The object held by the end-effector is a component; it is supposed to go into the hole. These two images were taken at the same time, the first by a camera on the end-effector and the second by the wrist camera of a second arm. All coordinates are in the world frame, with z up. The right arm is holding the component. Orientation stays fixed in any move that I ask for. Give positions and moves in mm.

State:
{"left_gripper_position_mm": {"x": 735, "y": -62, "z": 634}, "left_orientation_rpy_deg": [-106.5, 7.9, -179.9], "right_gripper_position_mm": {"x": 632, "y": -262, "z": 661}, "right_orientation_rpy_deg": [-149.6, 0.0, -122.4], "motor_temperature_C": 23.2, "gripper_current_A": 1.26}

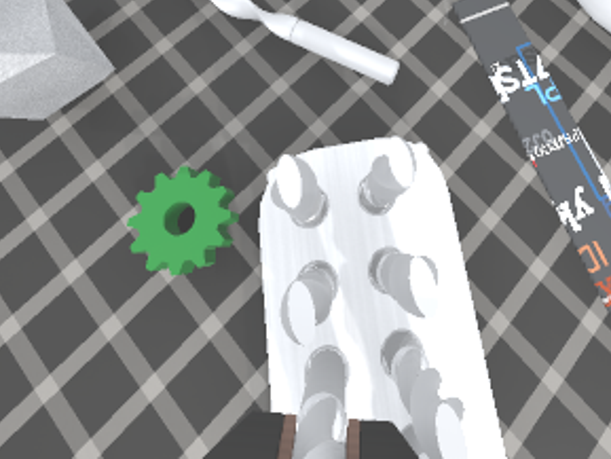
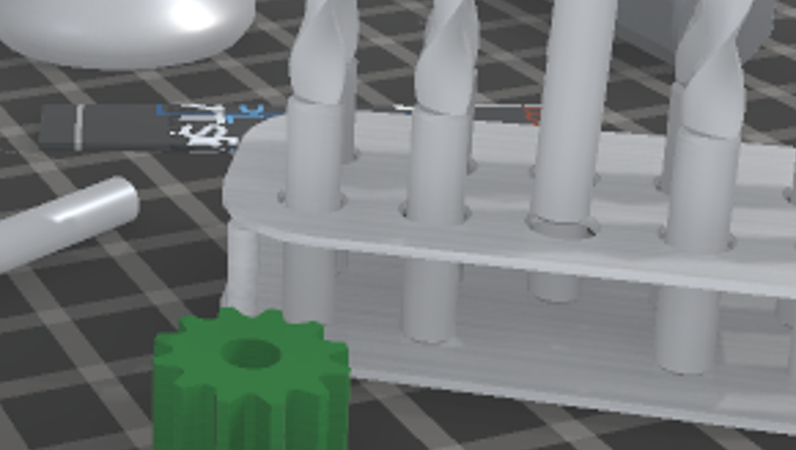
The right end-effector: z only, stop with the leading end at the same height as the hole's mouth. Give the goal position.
{"x": 632, "y": -262, "z": 660}
